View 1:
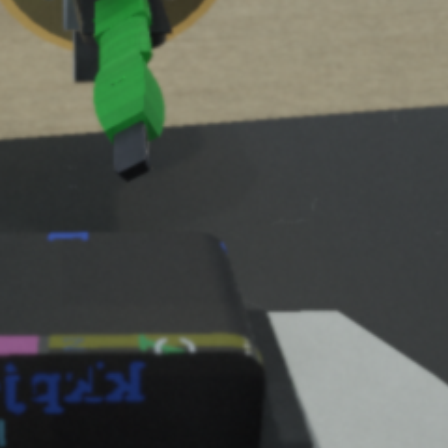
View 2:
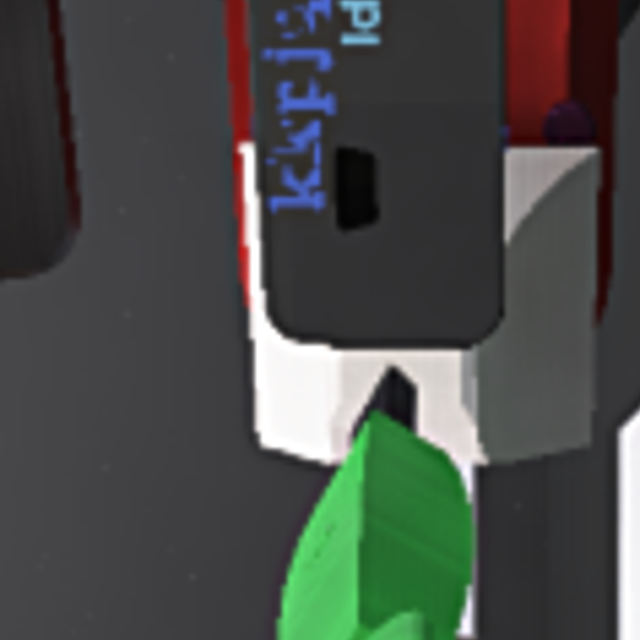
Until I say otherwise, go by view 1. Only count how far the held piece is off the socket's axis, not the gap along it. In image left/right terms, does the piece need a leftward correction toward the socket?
Yes
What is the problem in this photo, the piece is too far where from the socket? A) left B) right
B
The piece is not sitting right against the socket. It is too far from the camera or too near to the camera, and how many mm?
Too far from the camera, by 3.7 mm.
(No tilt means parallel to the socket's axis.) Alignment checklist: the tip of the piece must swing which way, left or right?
right
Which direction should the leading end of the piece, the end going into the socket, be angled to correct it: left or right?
right
